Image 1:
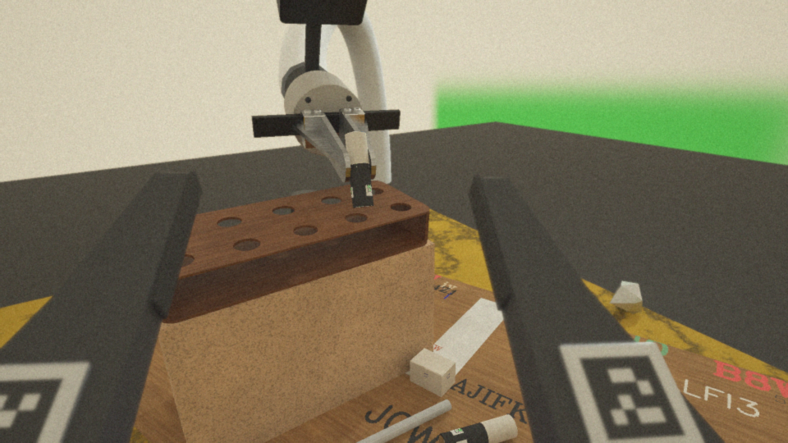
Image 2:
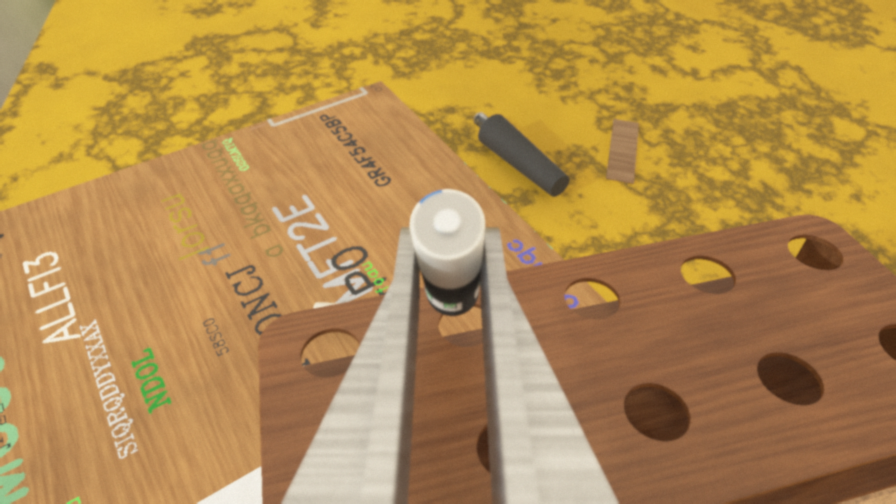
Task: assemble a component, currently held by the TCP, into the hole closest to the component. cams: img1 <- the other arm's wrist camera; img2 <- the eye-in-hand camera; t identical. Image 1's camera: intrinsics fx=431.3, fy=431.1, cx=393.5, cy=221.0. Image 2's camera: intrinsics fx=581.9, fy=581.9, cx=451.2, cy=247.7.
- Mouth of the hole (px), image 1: x=356, y=217
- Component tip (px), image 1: x=363, y=207
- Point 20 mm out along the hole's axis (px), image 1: x=356, y=190
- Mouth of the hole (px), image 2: x=466, y=323
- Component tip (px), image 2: x=452, y=290
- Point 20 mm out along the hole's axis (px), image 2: x=468, y=274
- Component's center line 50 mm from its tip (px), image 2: x=447, y=222
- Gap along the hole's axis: 9.2 mm
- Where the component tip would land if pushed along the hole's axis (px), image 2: x=452, y=312
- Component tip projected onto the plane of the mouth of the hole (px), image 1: x=363, y=219
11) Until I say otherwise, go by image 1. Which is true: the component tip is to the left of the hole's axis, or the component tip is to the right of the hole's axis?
Right
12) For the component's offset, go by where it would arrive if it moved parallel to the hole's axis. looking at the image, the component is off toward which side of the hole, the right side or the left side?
the right side
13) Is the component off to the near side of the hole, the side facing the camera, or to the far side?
near
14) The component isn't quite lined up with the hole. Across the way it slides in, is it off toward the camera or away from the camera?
toward
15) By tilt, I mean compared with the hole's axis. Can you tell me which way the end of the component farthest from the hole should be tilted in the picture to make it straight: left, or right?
Right
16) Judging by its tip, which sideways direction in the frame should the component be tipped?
Left
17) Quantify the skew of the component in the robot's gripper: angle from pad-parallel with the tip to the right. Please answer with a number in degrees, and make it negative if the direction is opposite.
-1
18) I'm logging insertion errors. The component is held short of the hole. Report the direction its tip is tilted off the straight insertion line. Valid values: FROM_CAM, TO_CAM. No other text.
TO_CAM
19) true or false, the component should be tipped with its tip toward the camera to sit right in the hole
false
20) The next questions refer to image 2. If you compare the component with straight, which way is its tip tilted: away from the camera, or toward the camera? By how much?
Away from the camera, 27 degrees
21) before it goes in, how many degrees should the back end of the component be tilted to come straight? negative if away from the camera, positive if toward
-27°
